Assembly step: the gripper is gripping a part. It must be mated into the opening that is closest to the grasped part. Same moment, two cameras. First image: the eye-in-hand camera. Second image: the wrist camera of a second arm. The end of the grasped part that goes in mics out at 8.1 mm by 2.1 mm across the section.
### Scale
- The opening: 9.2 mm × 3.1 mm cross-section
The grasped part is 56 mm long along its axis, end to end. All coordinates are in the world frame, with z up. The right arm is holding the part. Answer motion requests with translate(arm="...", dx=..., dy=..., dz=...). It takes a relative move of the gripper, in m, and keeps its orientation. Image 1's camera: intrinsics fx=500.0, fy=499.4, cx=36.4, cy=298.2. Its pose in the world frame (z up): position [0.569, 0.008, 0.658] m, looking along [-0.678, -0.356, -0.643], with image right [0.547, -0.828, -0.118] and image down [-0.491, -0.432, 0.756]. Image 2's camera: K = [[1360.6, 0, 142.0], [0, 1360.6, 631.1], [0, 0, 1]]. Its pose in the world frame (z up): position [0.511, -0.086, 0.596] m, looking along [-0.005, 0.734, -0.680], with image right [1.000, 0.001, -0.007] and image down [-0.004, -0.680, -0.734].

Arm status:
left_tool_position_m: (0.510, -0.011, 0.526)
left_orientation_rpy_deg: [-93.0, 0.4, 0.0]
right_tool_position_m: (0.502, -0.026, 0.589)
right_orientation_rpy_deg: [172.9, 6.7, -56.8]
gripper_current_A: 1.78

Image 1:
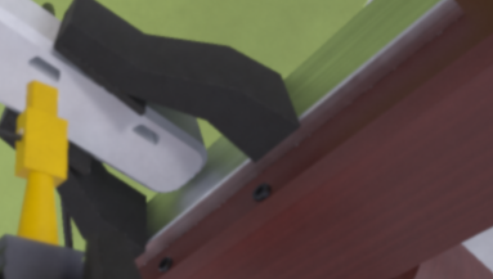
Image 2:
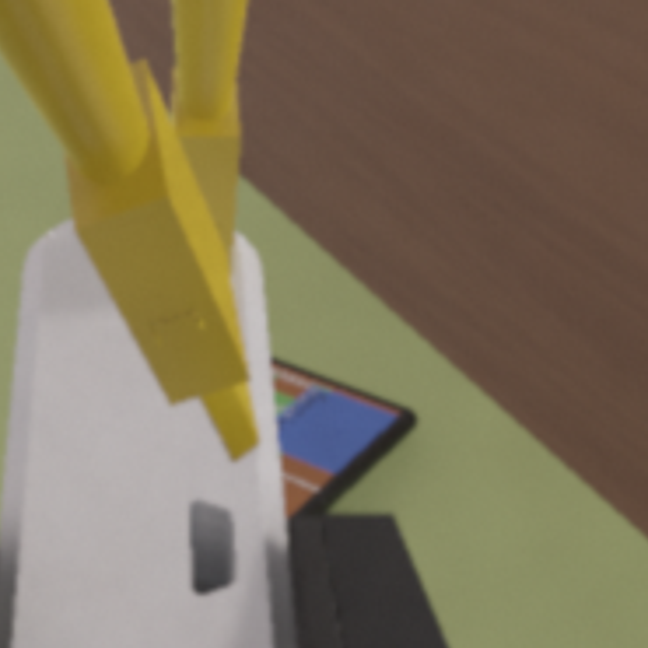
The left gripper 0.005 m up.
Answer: translate(arm="left", dx=0.000, dy=0.000, dz=0.005)

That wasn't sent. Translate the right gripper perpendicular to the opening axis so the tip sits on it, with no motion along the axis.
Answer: translate(arm="right", dx=-0.001, dy=-0.001, dz=0.000)

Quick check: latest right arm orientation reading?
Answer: [172.9, 6.7, -56.8]
